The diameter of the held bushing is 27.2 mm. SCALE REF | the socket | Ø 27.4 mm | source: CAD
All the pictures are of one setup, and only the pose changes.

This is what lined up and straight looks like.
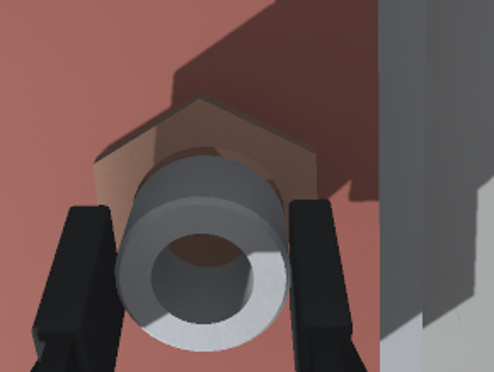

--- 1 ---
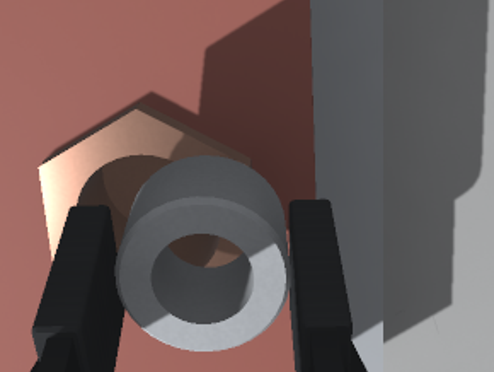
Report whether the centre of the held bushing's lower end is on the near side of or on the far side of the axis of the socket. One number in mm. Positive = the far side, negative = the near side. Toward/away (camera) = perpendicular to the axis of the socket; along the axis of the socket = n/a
-7
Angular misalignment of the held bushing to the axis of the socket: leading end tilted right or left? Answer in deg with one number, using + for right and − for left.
-4.5
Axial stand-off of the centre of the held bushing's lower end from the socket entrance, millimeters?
6 mm

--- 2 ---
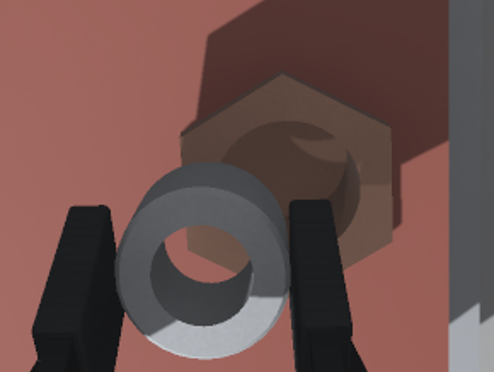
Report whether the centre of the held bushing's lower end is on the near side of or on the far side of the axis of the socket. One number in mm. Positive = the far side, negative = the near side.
4
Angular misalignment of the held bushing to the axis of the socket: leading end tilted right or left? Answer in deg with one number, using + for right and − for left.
1.5
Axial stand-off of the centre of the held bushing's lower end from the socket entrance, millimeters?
11 mm
